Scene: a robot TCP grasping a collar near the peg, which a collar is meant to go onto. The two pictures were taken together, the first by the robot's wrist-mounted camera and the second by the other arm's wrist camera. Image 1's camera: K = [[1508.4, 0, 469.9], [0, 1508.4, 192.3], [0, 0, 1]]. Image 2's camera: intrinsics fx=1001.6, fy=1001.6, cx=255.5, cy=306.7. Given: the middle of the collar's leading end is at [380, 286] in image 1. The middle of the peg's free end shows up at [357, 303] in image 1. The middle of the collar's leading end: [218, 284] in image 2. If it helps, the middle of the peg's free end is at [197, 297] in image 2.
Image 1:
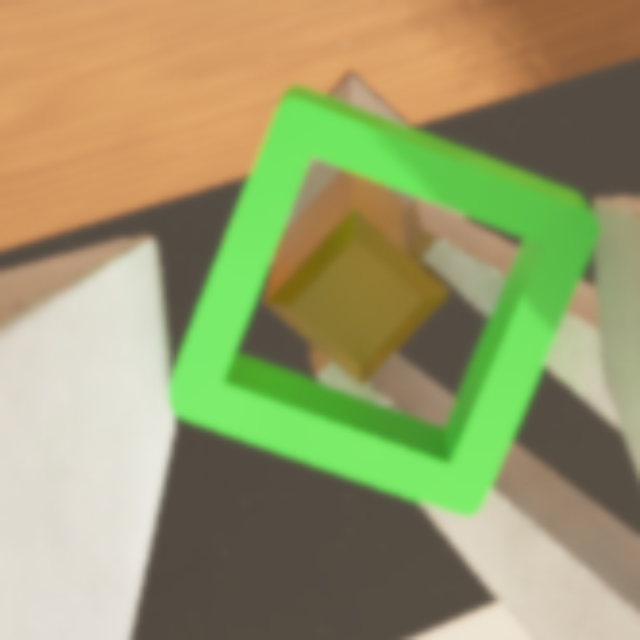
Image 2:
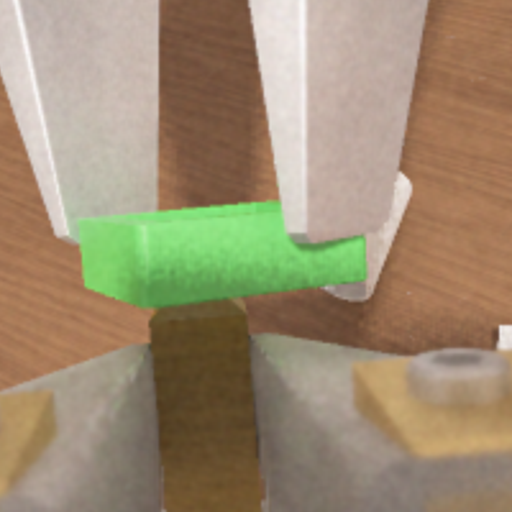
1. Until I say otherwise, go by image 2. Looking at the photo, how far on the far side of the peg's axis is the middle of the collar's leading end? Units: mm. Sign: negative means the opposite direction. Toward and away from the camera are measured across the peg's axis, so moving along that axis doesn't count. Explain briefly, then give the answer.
Image 2: leading end at [218, 284], peg at [197, 297]
Image 1: leading end at [380, 286], peg at [357, 303]
Let g be the gap along the axis, d the offset away from image 2's camera, and s the offset to the right in image 2
s ≈ 3.2 mm
In image 2 it looks 1.6 mm out along the axis: 0.99 g + 0.13 d = 1.6
In image 1 it looks 2.3 mm across the axis (right is positive): -0.74 d + 0.68 s = 2.3
Solving: g = 1.6 mm, d = -0.2 mm
Final answer: -0.2
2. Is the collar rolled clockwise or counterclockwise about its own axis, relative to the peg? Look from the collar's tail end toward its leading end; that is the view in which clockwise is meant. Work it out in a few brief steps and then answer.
Across its leading end, its midline runs from [109, 297] to [318, 271]
Matched to the peg, that would run from [106, 292] to [330, 275]
So it's rolled about 21° counterclockwise
Final answer: counterclockwise
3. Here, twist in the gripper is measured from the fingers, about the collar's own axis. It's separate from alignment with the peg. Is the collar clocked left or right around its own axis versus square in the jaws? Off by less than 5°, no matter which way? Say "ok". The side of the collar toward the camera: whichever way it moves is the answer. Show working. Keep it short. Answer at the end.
Across its leading end, its midline runs from [109, 297] to [318, 271]
Square in the fingers, that would run from [136, 301] to [288, 269]
So it's rolled about 26° left
Final answer: left
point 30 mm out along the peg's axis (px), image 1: [359, 399]
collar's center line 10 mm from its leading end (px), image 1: [382, 312]
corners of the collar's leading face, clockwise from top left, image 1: [287, 79], [588, 197], [467, 480], [172, 375]
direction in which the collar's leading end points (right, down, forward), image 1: [-0.08, -0.19, 0.98]
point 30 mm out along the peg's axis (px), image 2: [180, 85]
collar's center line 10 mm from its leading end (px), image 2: [213, 214]
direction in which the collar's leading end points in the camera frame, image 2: [0.07, 0.99, 0.14]
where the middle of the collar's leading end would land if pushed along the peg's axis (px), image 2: [219, 295]
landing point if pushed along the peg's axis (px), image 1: [380, 281]
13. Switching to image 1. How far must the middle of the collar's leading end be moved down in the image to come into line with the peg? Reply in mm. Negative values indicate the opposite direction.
2.2
